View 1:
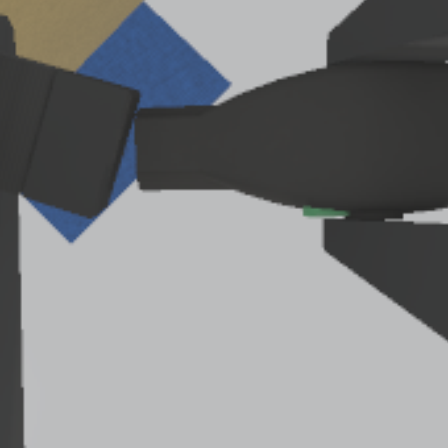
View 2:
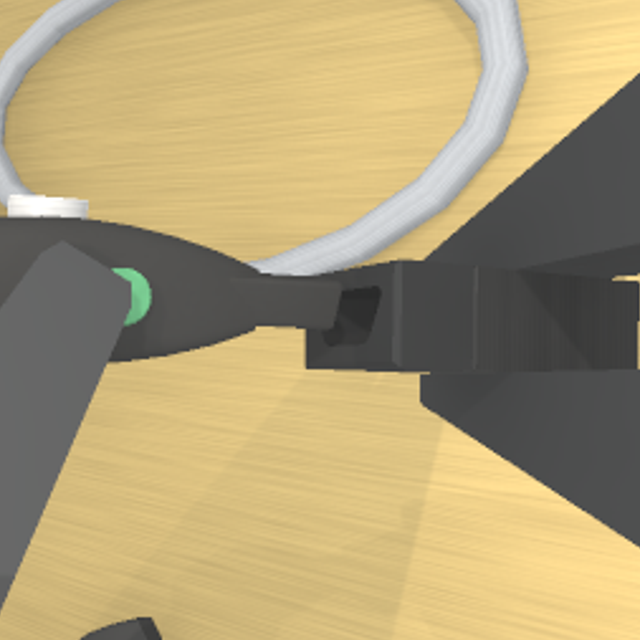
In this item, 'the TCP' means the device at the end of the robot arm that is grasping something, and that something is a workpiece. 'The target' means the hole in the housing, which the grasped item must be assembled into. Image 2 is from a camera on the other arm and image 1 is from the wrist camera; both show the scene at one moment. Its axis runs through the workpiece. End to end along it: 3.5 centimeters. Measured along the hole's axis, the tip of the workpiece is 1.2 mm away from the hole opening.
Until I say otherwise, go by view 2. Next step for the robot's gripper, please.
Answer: Tilt the workpiece's rear end 19 degrees toward the camera, pivoting on its tip. Twist it 10 degrees counterclockwise, as seen from its rear end. Move the workpiece 1 mm down in the image and 1 mm toward the camera. Then slide it straight in.
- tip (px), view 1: [136, 147]
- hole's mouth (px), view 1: [119, 153]
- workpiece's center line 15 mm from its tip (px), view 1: [312, 142]
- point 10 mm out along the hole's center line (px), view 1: [229, 187]
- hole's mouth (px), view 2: [346, 317]
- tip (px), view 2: [326, 303]
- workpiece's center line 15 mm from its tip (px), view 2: [130, 291]
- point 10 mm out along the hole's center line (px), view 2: [230, 310]
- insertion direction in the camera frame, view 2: [0.93, 0.04, 0.36]
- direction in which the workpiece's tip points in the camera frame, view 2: [1.00, 0.06, 0.05]
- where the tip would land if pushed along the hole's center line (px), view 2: [339, 304]
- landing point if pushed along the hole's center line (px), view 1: [123, 143]
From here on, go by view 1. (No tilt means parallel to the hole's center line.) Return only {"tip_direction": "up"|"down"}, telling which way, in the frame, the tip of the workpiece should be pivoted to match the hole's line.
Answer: {"tip_direction": "up"}
